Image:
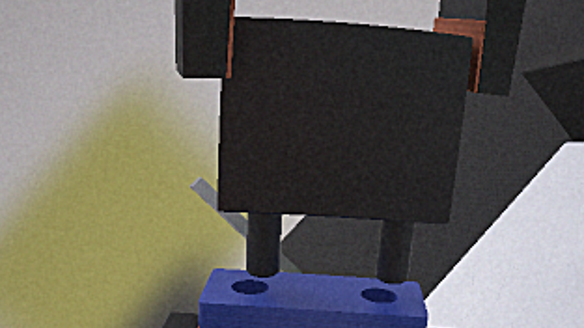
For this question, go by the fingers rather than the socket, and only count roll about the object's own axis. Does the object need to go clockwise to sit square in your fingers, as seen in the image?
No

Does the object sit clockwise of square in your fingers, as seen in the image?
Yes

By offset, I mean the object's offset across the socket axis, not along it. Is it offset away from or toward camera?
Away

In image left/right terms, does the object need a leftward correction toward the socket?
Yes

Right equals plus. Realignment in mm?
-2.4 mm

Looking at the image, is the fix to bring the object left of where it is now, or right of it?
The fix is to bring it left.

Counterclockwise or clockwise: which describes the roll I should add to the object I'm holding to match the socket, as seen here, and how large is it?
Clockwise, 3°.

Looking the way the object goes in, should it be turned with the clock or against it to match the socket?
With it

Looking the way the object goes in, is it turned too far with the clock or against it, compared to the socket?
Against it
